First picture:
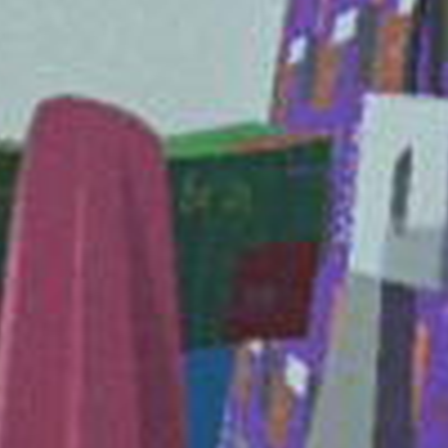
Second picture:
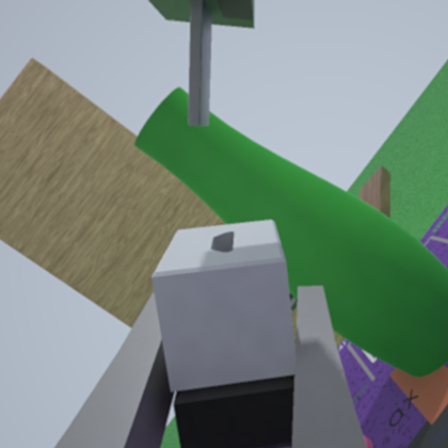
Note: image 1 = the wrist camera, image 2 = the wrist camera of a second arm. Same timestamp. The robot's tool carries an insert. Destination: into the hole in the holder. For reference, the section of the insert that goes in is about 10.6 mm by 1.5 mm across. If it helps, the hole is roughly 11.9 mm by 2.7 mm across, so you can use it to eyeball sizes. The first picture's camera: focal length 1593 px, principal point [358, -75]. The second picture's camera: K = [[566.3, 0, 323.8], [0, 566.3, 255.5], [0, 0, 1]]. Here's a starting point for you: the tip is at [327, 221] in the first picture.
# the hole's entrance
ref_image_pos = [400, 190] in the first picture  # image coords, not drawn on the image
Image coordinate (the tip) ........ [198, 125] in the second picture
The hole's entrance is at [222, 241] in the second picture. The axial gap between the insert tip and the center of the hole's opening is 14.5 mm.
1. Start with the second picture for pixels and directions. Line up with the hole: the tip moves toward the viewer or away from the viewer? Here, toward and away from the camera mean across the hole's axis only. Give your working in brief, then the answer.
The second picture: tip at [198, 125], hole at [222, 241]
The first picture: tip at [327, 221], hole at [400, 190]
Let g be the gap along the axis, d the offset away from the second picture's camera, and s the offset to the right in the second picture
s ≈ -1.0 mm
In the second picture it looks 13.5 mm out along the axis: 0.98 g + 0.21 d = 13.5
In the first picture it looks 3.1 mm across the axis (down is positive): -0.99 d + 0.14 s = 3.1
Solving: g = 14.5 mm, d = -3.3 mm
Final answer: away
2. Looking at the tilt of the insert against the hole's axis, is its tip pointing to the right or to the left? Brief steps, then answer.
Tip at [198, 125]
10 mm back along its center line: [200, 33]
If it were straight, that would be at [185, 32]
The difference has a component of 14.9 px to the right
At about 9.24 px/mm, that's 14.9 / 9.24 = 1.6 mm
Its back end leans asin(1.6 / 10) = 9° that way, so its tip points to the left
Final answer: left
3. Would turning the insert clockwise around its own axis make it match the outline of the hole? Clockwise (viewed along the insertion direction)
no
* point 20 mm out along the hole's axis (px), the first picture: [309, 197]
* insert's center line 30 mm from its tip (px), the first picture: [202, 238]
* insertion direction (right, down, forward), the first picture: [0.56, 0.10, 0.82]
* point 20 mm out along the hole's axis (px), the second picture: [200, 76]
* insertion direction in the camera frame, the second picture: [0.08, 0.96, 0.26]
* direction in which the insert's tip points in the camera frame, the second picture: [-0.07, 0.97, 0.21]
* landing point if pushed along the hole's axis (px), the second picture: [215, 248]
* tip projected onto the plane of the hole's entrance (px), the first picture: [392, 215]
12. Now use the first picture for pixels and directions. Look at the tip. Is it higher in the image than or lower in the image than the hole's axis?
lower
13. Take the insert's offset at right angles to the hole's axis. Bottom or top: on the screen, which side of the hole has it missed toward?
bottom
